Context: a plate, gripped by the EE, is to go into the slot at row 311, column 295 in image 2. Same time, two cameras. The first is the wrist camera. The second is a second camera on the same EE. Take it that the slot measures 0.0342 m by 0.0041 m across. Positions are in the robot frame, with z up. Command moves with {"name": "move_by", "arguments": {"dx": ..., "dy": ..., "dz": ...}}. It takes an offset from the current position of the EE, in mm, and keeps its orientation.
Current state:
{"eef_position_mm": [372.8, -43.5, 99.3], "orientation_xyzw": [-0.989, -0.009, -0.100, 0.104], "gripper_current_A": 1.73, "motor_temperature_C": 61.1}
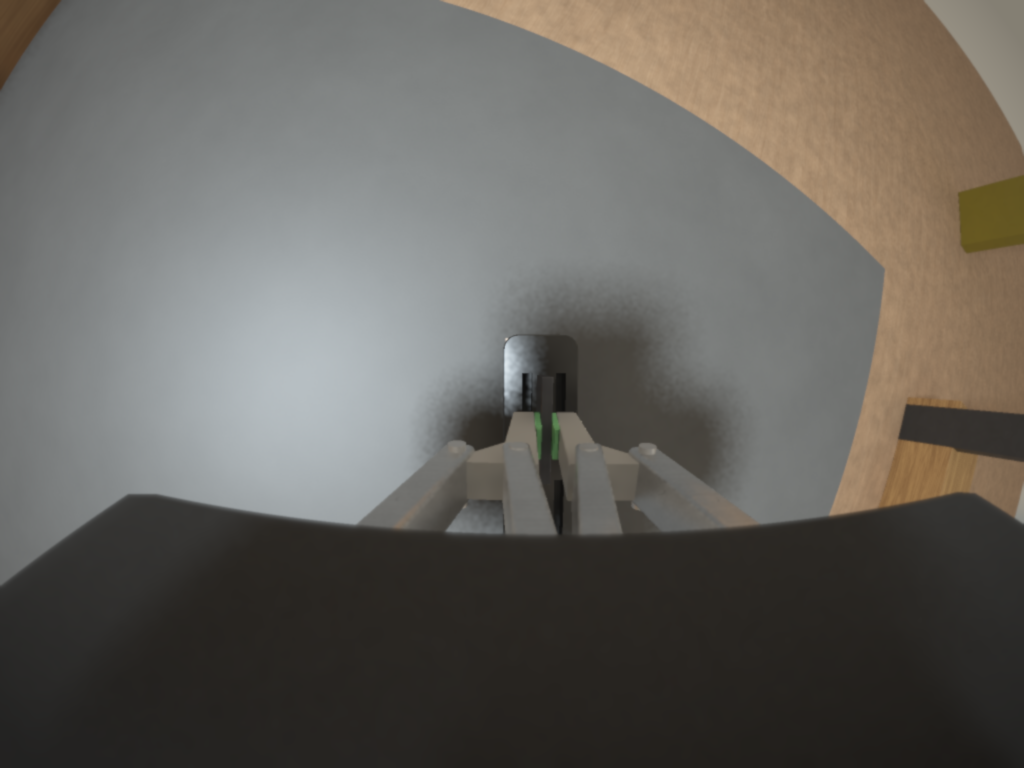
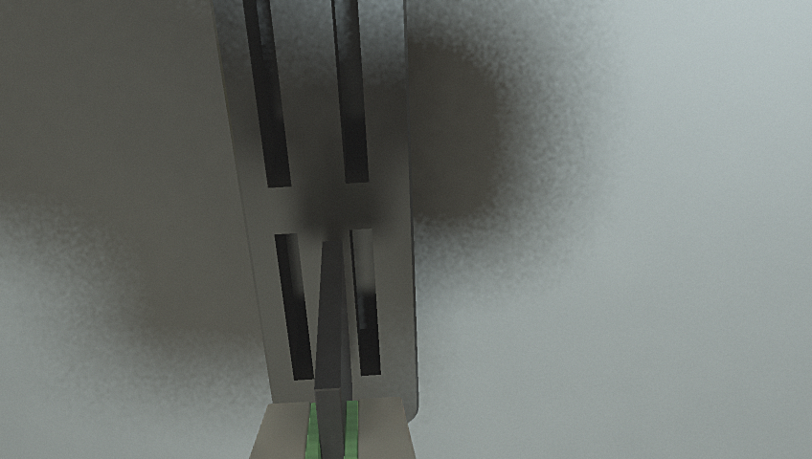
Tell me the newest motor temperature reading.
61.1 C
